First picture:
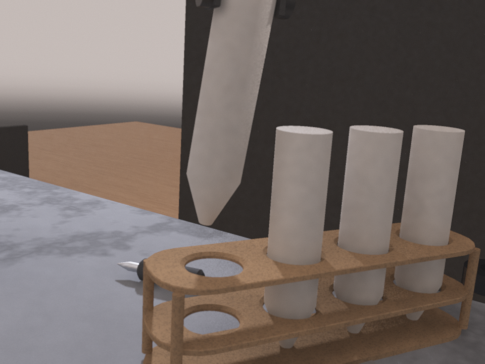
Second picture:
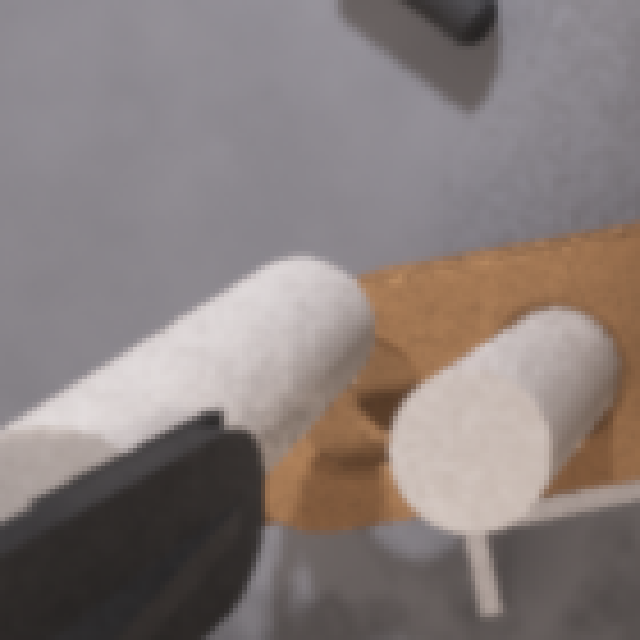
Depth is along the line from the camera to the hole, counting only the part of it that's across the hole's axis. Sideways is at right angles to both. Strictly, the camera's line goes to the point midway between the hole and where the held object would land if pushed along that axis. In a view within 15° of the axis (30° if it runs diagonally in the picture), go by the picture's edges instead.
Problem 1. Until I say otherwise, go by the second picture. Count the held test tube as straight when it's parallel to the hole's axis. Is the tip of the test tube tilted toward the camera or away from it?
away
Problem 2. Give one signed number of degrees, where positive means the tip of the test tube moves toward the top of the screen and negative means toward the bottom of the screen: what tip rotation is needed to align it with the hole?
-8
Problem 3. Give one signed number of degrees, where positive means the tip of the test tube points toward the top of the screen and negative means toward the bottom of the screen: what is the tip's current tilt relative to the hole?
8
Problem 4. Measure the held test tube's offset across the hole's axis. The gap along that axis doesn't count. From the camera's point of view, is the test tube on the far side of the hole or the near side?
The near side
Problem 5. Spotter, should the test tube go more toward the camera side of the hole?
No
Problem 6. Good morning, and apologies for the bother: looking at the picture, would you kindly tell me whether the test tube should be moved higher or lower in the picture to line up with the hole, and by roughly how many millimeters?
Lower, by 21.2 mm
